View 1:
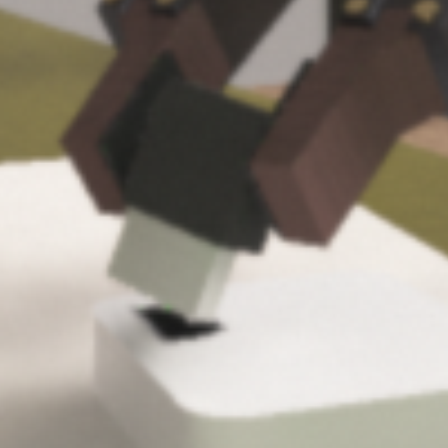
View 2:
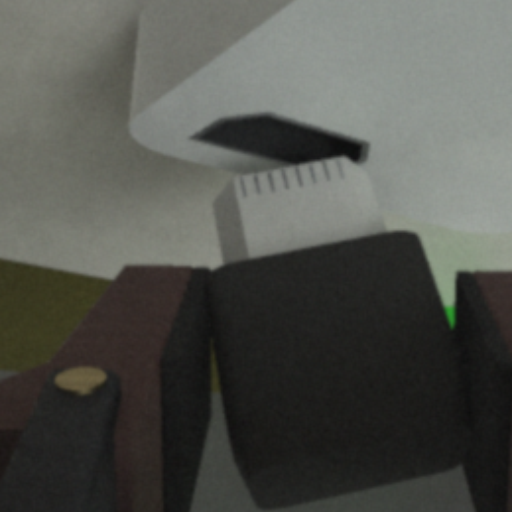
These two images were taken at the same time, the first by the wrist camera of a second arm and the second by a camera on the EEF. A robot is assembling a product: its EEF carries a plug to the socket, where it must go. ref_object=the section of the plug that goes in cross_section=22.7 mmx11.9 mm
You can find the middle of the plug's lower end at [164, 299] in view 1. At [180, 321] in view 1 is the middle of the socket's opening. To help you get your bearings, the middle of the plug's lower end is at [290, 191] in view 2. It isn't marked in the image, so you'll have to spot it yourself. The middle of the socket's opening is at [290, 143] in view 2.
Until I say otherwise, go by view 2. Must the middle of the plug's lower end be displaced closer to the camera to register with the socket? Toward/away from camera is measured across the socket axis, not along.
Yes
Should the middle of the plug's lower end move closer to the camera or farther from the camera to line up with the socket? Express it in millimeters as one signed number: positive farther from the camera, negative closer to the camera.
-4.8
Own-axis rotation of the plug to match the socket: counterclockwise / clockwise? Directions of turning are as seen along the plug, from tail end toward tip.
Clockwise
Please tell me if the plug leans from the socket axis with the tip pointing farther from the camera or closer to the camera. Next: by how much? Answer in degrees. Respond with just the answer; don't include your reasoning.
Farther, 18°
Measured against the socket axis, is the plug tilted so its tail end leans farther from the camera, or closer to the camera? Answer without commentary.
Closer
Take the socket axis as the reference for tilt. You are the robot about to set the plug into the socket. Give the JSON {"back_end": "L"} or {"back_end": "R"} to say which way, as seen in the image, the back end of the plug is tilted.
{"back_end": "R"}
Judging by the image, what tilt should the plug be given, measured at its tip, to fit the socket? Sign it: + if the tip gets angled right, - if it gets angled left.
13°
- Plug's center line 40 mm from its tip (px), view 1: [232, 106]
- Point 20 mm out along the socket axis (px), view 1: [177, 221]
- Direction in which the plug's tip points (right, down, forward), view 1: [-0.34, 0.94, -0.06]
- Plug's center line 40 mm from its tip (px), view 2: [359, 457]
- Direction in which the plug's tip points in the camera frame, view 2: [-0.20, -0.74, 0.65]
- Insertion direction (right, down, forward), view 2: [0.02, -0.92, 0.39]
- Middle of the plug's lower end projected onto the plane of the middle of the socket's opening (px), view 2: [291, 156]
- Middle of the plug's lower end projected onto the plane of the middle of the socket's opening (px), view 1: [165, 327]
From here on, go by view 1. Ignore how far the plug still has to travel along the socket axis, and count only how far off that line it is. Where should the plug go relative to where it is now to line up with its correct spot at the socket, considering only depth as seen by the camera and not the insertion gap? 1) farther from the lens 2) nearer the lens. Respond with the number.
1
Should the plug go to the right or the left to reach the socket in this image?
The right
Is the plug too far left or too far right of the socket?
left
